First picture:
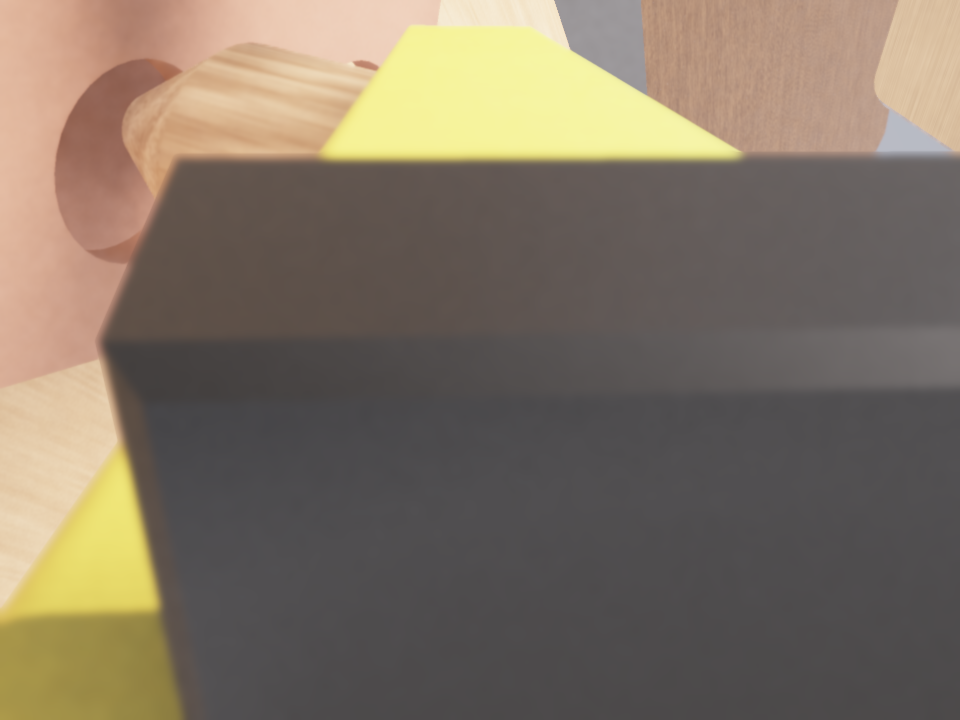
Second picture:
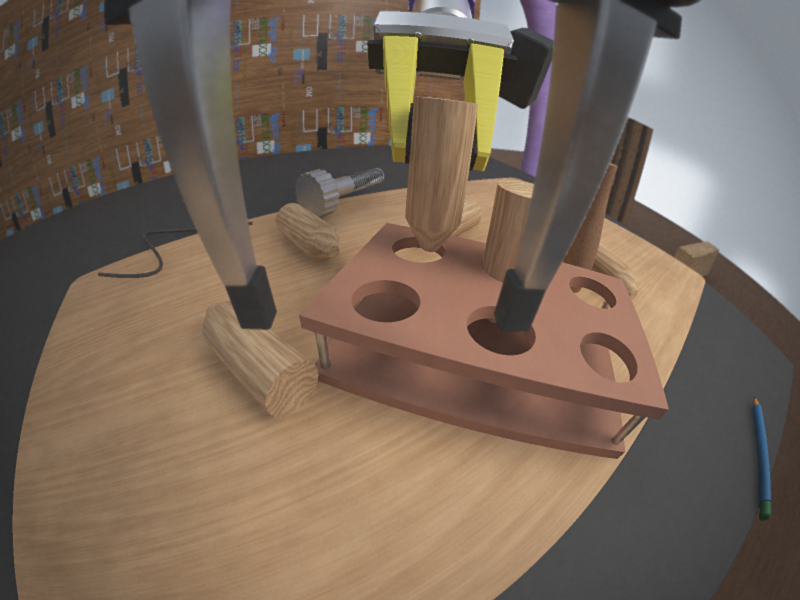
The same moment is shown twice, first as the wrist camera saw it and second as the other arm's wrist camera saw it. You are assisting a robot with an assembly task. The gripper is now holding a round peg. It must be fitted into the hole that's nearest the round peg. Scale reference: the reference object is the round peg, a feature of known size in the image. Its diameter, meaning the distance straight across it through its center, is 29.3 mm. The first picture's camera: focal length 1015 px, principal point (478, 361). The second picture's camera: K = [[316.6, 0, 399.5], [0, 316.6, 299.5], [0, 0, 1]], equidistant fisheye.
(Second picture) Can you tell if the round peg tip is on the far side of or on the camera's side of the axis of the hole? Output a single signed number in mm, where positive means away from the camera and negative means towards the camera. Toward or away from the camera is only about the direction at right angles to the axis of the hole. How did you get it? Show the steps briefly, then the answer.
The second picture: tip at (429, 247), hole at (418, 248)
The first picture: tip at (147, 127), hole at (141, 164)
Let g be the gap along the axis, d the offset away from the second picture's camera, and s the offset to the right in the second picture
s ≈ 5.8 mm
In the second picture it looks 1.1 mm out along the axis: 0.88 g + 0.47 d - 0.01 s = 1.1
In the first picture it looks -0.7 mm out along the axis: 0.71 g - 0.6 d - 0.37 s = -0.7
Solving: g = 1.6 mm, d = -0.5 mm
So: -0.5
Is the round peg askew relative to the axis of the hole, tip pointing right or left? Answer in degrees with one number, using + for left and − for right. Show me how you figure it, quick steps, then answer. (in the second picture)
Tip at (429, 247)
50 mm back along its center line: (440, 158)
If it were straight, that would be at (438, 157)
The difference has a component of 1.1 px right
At about 2.08 px/mm, that's 1.1 / 2.08 = 0.5 mm
Its tail end leans asin(0.5 / 50) = 1° that way, so its tip points left
So: 1
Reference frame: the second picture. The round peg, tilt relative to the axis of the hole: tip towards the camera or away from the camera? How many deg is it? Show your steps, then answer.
If it were straight, the round peg would be seen about 63° from end-on
It's seen about 62° from end-on
Its tail end leans 63 - 62 = 1° towards the camera, so its tip points away from the camera
So: Away, 1 degree
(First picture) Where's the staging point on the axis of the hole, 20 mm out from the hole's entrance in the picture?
(247, 200)
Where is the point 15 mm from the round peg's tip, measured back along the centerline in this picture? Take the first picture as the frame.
(228, 151)
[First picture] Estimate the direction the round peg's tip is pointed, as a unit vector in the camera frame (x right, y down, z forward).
[-0.85, -0.32, 0.41]
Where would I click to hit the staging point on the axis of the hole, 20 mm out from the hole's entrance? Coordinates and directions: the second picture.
(421, 215)
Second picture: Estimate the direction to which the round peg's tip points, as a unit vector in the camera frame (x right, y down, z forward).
[-0.06, 0.79, 0.61]
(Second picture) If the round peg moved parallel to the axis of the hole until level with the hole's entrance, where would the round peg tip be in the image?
(429, 250)
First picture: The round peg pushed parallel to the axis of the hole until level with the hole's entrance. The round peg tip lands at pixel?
(139, 124)
